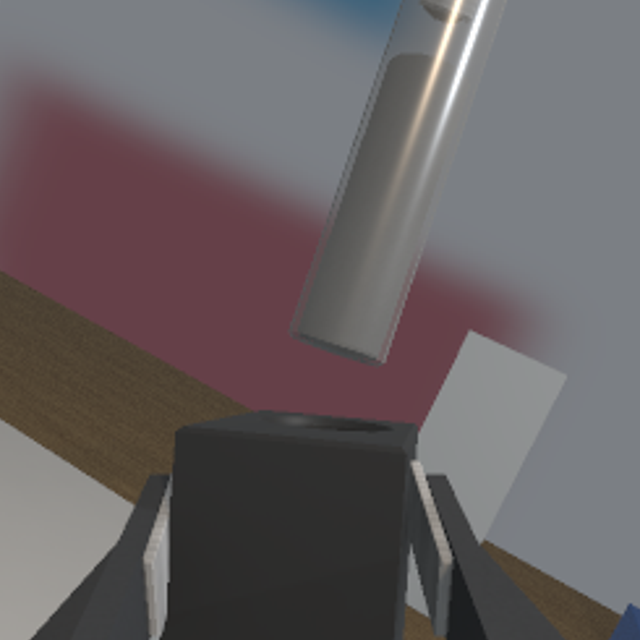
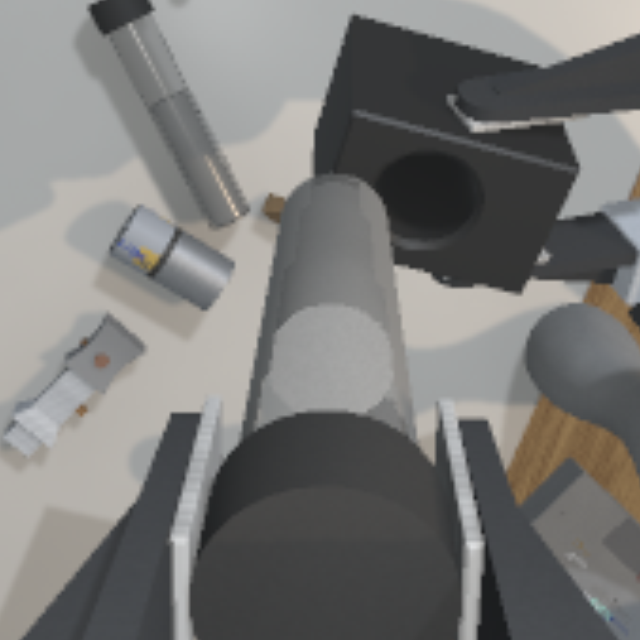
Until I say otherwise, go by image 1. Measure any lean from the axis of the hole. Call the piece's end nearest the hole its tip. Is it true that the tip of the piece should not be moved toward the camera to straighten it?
Yes

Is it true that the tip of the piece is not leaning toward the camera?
No

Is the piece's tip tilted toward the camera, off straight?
Yes.

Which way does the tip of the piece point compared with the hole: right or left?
Left

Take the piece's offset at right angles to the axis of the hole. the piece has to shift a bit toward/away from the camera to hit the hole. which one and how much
toward, 18.7 mm

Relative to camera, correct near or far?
Near

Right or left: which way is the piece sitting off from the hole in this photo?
right

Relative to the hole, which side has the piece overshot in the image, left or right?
Right
